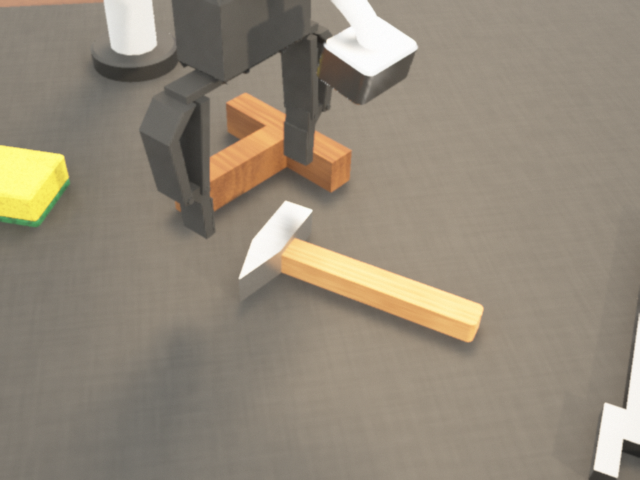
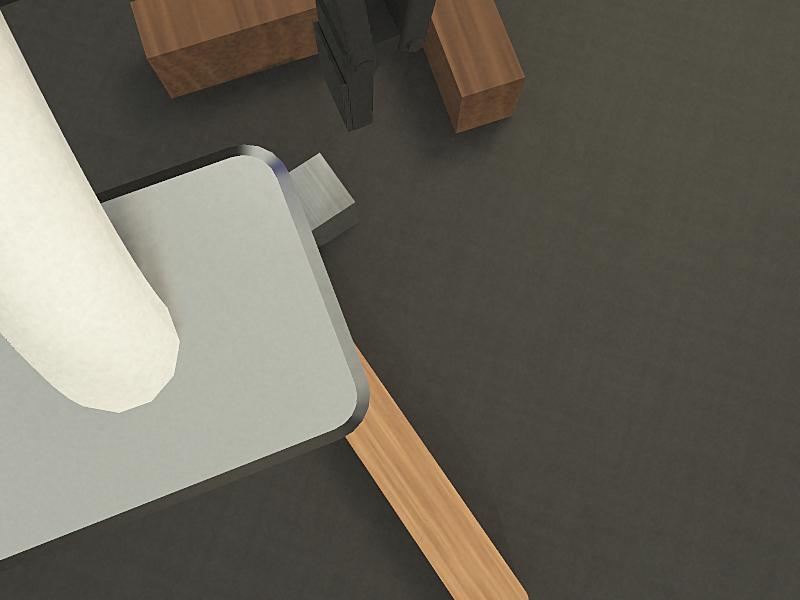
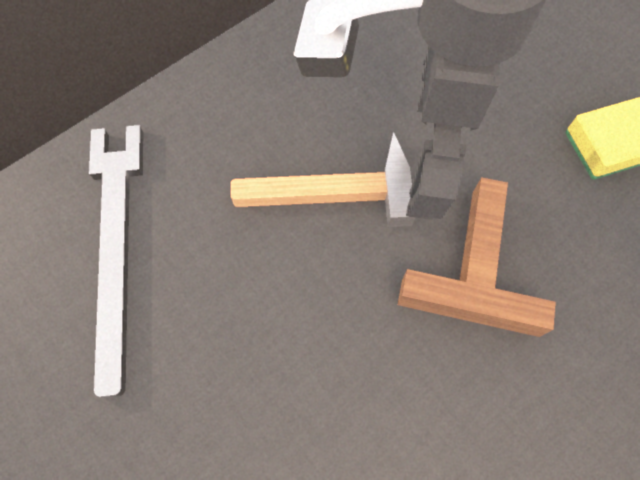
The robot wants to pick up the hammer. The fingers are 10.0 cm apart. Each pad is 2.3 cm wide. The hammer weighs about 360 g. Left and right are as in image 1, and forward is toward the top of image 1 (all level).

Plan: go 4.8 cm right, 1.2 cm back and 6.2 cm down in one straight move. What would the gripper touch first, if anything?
The hammer
